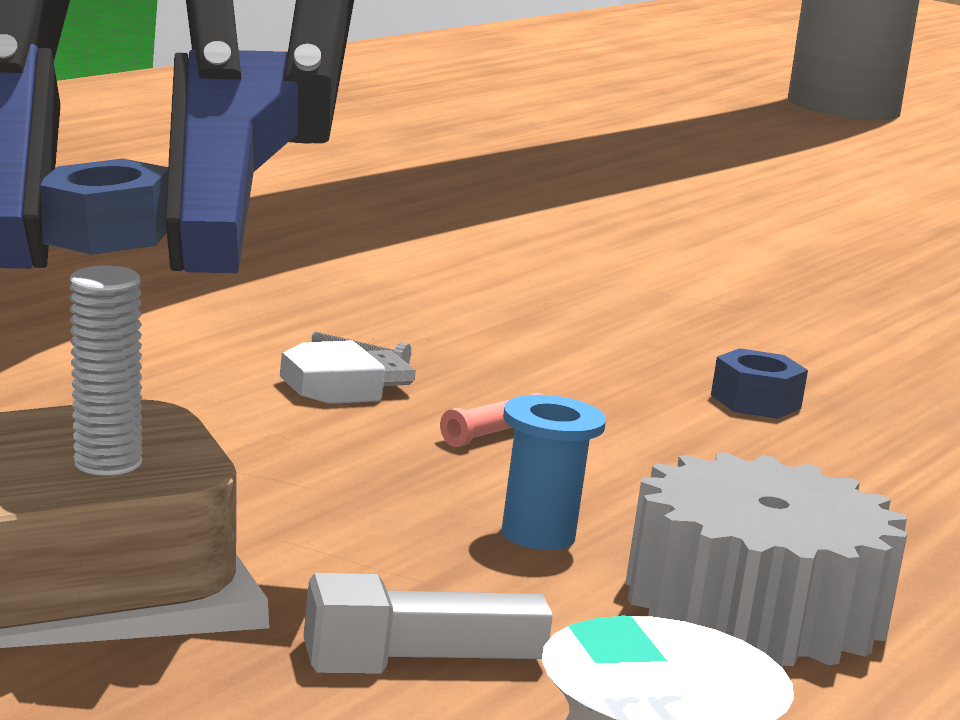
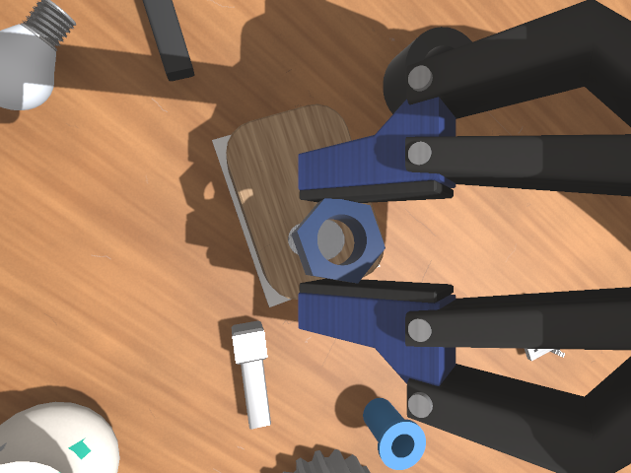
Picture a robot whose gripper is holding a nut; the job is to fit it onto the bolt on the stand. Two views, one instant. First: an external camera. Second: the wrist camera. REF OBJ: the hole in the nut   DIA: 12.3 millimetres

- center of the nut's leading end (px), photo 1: (109, 235)
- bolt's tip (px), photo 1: (105, 275)
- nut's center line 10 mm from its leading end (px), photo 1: (104, 177)
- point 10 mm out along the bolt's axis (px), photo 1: (104, 217)
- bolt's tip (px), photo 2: (324, 239)
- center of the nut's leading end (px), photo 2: (331, 242)
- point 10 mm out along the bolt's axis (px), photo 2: (333, 239)
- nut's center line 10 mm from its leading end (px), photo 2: (342, 239)
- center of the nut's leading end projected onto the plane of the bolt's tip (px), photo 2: (325, 242)
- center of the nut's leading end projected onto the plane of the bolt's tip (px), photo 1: (109, 274)
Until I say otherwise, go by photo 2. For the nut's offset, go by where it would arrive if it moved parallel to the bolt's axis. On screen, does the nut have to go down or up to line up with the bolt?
Up
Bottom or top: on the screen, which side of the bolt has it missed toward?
bottom
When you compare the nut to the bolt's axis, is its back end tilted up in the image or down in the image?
up
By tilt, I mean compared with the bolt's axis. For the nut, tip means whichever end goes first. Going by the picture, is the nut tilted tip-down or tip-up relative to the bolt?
tip-down
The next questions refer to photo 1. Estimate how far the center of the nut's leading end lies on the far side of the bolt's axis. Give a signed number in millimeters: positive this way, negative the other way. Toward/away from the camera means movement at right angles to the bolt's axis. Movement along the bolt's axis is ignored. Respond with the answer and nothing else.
0.3
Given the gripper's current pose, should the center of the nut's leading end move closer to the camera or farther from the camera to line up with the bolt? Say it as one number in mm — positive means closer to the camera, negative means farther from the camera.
0.3
